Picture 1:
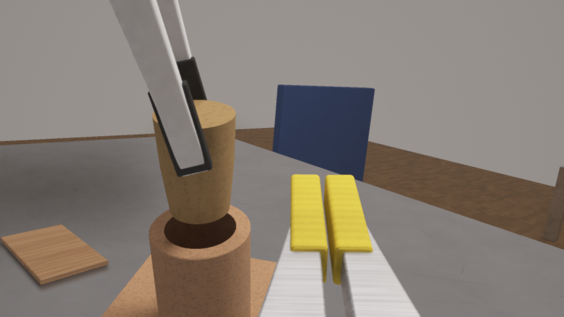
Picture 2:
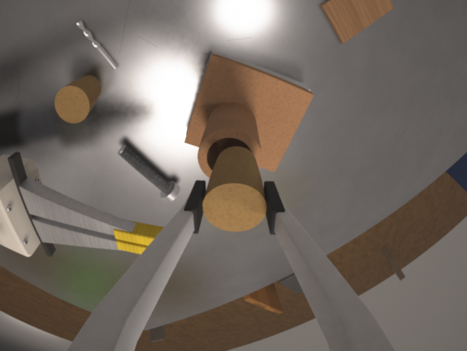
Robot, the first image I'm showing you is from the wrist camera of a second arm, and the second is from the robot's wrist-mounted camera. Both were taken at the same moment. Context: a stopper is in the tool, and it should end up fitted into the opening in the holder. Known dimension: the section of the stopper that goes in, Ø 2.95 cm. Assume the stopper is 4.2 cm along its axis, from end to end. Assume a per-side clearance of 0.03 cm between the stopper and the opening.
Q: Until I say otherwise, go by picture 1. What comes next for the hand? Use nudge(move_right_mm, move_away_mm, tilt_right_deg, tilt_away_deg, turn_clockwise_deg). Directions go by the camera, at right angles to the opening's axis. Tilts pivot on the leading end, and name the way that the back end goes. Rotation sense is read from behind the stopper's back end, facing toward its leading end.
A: nudge(-0.3, -4.6, 0, 1, 0)
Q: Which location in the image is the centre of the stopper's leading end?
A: (200, 206)
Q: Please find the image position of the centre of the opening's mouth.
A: (200, 226)
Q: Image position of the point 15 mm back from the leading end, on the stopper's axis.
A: (198, 176)
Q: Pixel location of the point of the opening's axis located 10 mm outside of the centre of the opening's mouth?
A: (199, 206)
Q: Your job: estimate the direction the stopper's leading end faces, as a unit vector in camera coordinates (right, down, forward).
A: [-0.04, 0.89, 0.45]
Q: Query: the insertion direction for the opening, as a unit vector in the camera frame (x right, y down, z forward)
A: [-0.04, 0.90, 0.44]
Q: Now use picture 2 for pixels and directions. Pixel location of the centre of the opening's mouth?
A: (229, 158)
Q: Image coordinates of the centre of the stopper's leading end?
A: (236, 164)
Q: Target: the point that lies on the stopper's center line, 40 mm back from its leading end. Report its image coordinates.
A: (234, 206)
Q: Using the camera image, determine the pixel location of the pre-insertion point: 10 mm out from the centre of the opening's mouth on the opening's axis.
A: (229, 166)
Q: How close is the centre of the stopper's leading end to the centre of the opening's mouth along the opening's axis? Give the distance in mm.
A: 7 mm
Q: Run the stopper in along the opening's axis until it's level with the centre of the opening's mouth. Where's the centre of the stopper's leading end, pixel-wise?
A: (236, 158)
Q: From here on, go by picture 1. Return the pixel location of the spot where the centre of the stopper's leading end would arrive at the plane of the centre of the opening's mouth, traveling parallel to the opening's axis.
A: (201, 220)
